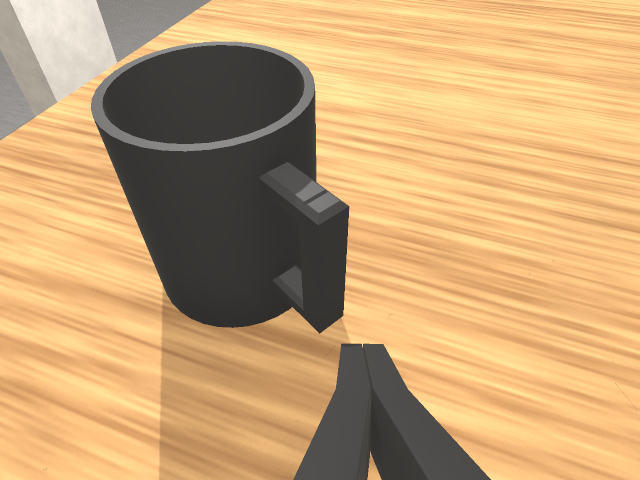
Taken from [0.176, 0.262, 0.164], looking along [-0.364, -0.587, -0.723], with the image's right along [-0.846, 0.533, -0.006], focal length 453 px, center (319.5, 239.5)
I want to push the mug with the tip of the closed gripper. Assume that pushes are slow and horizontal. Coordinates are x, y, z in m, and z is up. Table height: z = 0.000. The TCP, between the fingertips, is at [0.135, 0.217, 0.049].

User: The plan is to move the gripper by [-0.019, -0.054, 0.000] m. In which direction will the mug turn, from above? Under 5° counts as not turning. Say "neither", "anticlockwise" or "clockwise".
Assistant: anticlockwise
